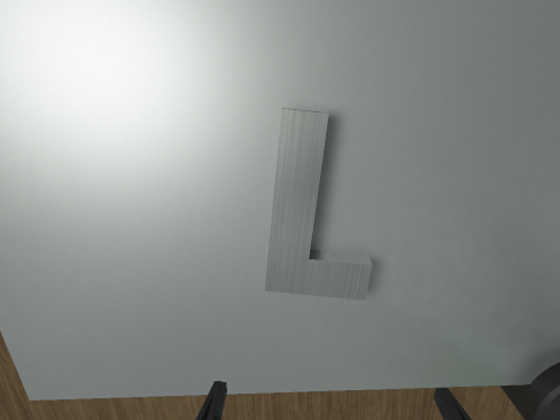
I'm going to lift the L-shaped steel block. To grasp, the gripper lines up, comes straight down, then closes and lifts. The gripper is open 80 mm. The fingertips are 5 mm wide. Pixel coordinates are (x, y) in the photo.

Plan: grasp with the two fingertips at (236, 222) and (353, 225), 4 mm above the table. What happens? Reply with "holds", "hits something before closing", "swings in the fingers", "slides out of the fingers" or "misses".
holds
